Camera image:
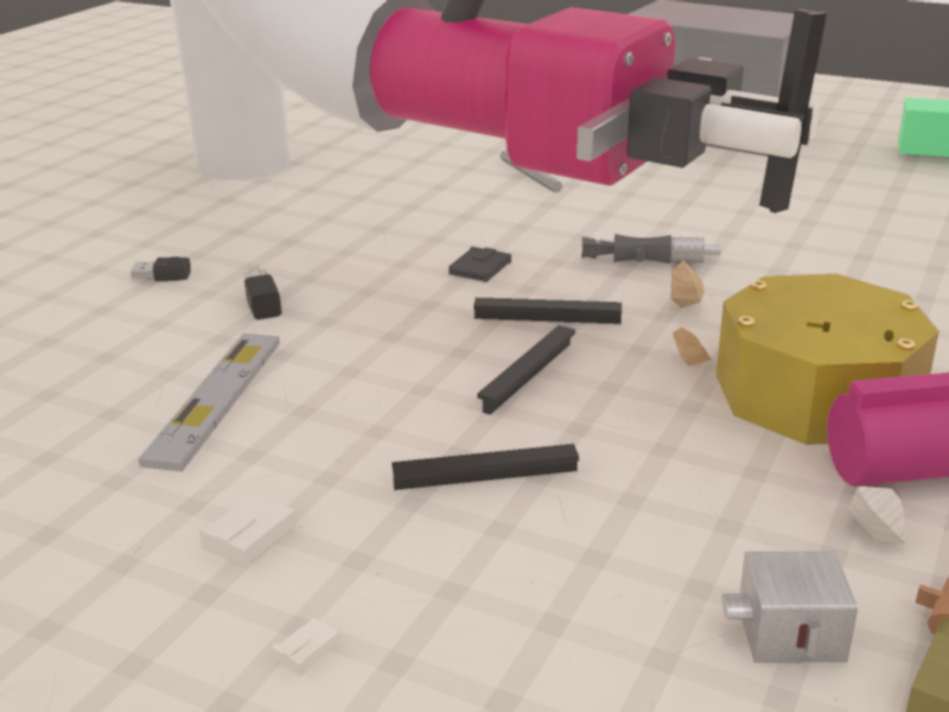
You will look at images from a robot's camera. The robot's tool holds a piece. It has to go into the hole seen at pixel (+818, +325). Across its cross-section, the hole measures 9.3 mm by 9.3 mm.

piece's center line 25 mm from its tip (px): (784, 143)

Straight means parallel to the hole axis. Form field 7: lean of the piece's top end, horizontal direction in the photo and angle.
Right, 4°
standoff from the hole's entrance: 57.4 mm

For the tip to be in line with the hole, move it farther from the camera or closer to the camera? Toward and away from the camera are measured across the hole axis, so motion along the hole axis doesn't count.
farther

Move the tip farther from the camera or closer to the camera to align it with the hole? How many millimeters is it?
20.7 mm farther

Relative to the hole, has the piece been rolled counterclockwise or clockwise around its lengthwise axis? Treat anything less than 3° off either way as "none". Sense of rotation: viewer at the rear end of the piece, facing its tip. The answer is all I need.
clockwise

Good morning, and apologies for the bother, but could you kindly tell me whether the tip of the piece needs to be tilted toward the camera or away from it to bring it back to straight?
Away

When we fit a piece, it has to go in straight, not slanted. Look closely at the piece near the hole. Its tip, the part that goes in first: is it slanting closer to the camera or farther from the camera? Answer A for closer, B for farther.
A
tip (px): (771, 208)
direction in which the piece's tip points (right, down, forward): [-0.06, 0.90, 0.44]
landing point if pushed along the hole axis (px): (756, 342)

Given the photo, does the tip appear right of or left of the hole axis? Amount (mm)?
23.3 mm left

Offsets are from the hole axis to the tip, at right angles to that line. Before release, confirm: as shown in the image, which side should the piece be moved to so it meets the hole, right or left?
Right
